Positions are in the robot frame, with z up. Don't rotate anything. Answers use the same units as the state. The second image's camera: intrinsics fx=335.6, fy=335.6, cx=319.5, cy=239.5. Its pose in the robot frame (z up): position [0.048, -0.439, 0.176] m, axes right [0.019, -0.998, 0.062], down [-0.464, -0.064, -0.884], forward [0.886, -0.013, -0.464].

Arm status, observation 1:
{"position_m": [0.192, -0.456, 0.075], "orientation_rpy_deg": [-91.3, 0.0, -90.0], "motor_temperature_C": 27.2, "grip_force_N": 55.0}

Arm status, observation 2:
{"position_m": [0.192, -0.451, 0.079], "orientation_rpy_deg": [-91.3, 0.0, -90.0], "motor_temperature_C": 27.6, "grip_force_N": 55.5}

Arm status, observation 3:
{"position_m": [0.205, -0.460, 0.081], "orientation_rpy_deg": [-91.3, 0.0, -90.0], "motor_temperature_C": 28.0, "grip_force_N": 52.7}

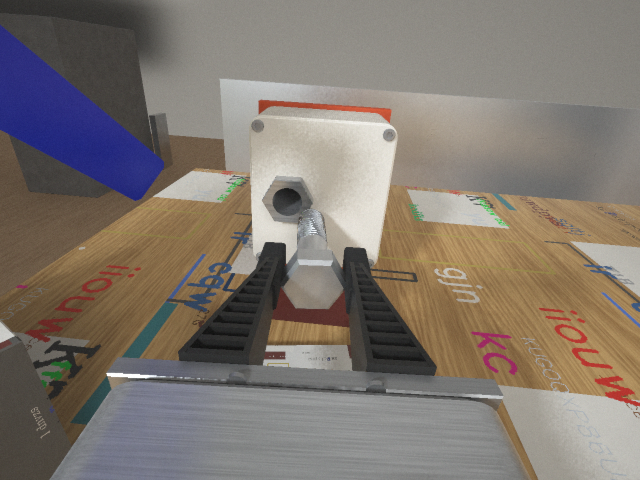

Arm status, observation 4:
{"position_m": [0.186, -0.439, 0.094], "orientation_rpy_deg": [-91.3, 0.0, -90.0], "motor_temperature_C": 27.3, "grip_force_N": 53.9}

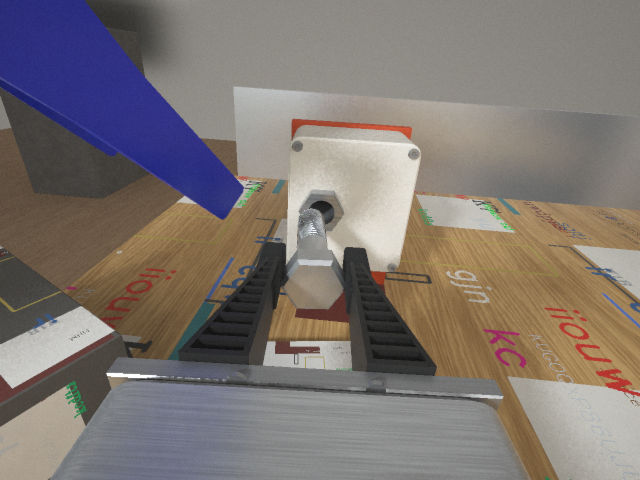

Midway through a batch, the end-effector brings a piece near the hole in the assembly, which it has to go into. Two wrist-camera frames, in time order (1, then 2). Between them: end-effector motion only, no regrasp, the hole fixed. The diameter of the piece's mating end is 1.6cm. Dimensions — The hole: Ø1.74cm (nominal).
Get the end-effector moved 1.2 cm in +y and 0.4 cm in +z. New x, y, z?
[0.186, -0.427, 0.098]
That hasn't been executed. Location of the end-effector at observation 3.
[0.205, -0.460, 0.081]
